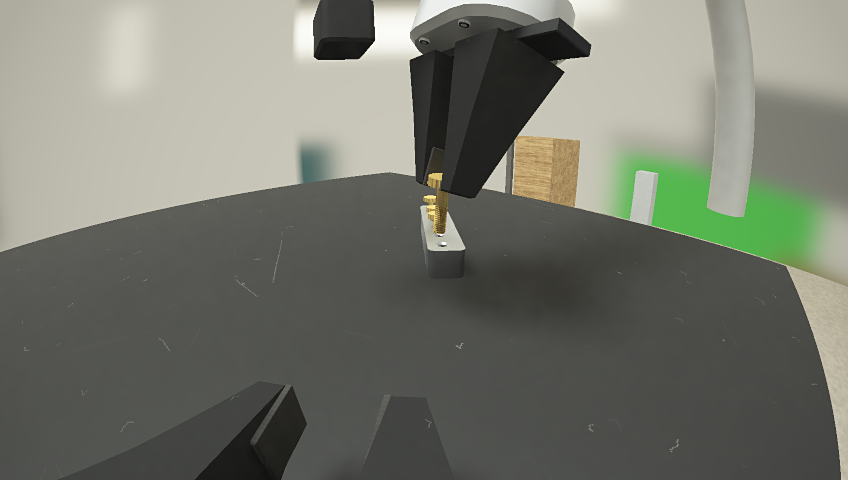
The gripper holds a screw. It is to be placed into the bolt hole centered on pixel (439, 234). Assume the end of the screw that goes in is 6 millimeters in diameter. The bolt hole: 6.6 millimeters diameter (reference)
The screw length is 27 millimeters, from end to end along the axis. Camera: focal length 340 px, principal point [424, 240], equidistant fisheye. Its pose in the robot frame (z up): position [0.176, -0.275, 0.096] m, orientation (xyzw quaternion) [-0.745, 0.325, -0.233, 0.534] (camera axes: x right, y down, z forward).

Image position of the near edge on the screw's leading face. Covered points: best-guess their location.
[439, 234]
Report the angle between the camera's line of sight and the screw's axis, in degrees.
67 degrees
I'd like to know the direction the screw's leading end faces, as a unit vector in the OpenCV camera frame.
[-0.07, 0.90, 0.42]
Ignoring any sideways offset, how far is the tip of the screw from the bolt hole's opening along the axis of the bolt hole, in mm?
28.1 mm
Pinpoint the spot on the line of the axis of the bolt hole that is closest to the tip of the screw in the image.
[439, 197]
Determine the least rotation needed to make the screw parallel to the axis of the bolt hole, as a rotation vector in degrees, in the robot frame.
[-7, 2, 0]
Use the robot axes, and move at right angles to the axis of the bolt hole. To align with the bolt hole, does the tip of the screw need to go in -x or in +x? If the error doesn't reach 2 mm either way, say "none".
+x
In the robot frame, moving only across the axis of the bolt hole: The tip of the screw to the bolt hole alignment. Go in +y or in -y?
+y
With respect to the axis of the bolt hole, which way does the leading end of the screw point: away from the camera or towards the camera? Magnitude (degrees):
Hard to tell from this view: somewhere between 13 degrees towards and 17 degrees away. I'd look again from closer, or from another side.
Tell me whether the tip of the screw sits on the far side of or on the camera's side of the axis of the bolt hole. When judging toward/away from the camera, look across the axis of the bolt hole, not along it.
camera's side
